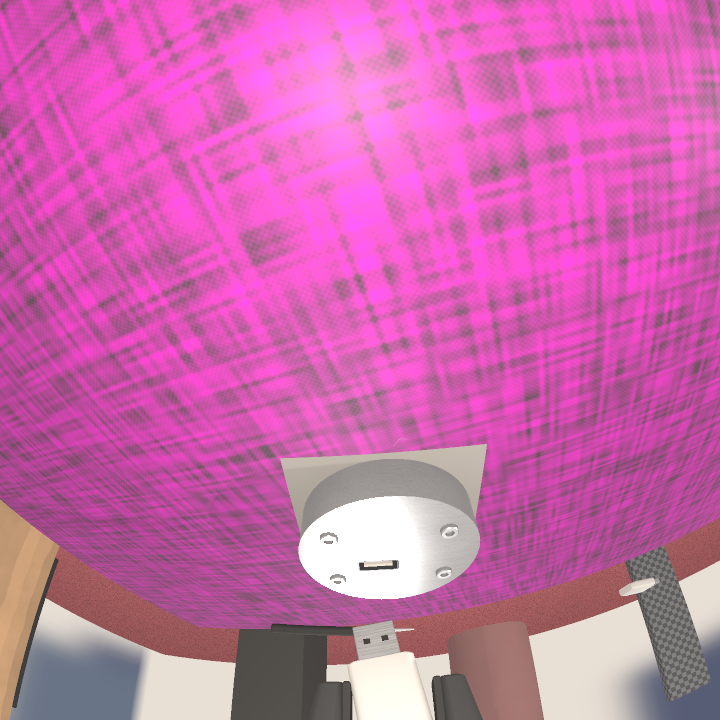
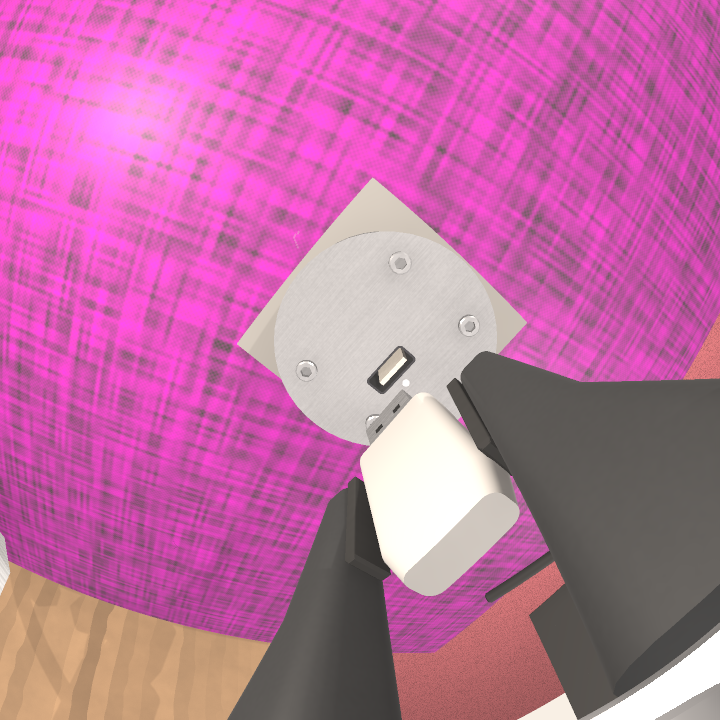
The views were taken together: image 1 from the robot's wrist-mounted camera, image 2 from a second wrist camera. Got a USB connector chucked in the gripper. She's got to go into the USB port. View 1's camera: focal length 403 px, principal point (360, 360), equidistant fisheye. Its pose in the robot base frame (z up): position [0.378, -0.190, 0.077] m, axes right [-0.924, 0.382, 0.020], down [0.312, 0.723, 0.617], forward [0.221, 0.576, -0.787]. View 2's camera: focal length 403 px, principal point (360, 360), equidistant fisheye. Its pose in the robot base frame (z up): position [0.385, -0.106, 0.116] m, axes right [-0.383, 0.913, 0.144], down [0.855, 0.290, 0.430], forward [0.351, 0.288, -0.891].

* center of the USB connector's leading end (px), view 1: (372, 626)
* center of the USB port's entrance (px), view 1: (378, 565)

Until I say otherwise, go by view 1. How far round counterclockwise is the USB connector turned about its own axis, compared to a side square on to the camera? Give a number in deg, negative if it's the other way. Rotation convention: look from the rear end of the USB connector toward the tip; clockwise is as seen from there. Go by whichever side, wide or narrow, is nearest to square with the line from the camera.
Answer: -2.1
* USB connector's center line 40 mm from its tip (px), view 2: (446, 519)

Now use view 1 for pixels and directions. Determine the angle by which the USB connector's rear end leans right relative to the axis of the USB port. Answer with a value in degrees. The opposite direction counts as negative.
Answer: 9.4
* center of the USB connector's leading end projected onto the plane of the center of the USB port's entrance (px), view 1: (370, 566)
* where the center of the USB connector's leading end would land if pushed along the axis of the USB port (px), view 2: (384, 377)
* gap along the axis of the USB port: 0.023 m
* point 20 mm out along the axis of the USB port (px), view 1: (380, 617)
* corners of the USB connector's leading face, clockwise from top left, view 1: (352, 627), (392, 619), (392, 625), (353, 632)
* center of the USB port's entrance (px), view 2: (391, 370)

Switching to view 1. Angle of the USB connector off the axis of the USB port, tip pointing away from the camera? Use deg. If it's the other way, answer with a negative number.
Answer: 0.8
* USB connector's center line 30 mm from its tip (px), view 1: (393, 716)
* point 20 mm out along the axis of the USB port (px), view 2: (397, 401)
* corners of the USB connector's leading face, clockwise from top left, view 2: (401, 388), (417, 401), (380, 442), (365, 430)
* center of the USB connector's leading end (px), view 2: (391, 416)

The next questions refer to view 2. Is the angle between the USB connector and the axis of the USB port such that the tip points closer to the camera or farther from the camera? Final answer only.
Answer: farther
